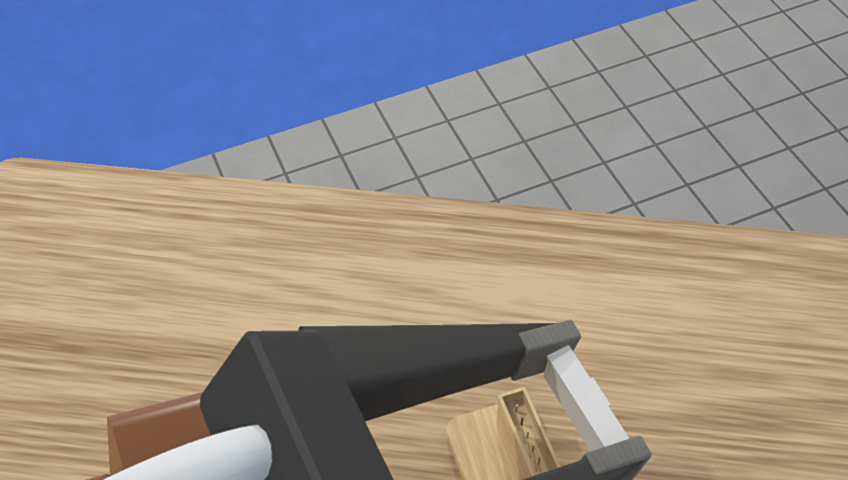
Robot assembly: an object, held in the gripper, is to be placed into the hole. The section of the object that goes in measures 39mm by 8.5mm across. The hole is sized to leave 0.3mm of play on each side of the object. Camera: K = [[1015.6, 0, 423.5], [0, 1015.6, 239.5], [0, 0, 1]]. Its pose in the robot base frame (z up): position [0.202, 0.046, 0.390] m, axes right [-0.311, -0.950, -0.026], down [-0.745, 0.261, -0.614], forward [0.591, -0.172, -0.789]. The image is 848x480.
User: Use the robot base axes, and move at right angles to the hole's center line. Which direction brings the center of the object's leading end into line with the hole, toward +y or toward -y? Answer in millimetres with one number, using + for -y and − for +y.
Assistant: -13
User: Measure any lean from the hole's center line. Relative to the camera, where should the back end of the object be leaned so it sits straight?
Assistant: Away from the camera
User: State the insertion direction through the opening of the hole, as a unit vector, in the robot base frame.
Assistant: [0.00, 0.00, -1.00]
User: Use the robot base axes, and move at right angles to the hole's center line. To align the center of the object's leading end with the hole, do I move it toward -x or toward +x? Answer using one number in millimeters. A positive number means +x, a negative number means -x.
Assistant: 11
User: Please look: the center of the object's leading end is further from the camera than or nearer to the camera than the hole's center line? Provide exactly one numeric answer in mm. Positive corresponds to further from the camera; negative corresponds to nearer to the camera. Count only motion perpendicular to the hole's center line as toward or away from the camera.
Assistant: -3
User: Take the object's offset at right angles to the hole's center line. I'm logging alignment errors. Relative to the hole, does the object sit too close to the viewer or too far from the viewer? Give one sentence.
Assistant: It sits too close to the viewer.
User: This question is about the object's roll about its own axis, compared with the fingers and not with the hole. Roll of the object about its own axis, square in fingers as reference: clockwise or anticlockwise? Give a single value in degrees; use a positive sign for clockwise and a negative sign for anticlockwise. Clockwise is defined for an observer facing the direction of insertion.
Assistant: -4.2
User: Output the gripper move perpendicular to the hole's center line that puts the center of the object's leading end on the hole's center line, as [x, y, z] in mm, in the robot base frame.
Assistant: [11.2, 13.2, 0.0]
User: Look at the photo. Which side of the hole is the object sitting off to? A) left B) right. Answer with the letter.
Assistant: B
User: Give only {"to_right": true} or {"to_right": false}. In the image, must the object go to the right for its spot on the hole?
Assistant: {"to_right": false}
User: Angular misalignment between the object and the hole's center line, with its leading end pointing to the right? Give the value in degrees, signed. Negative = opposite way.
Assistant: -3.8
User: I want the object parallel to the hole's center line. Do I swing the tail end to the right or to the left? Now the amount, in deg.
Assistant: 3.8 deg left
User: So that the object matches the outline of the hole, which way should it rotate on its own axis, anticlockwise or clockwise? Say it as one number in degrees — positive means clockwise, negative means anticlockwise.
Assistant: 9.4
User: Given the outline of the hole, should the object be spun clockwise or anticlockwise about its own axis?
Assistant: clockwise
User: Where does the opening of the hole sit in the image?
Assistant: (531, 436)
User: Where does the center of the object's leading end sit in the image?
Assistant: (581, 416)
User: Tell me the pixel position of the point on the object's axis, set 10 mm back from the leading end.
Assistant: (585, 405)
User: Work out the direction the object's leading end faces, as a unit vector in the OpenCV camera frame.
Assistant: [-0.01, 0.51, 0.86]
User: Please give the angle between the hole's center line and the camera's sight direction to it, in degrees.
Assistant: 27.3
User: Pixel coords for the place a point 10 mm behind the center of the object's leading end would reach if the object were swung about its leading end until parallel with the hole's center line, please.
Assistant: (583, 402)
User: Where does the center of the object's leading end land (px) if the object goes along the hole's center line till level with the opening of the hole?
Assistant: (574, 451)
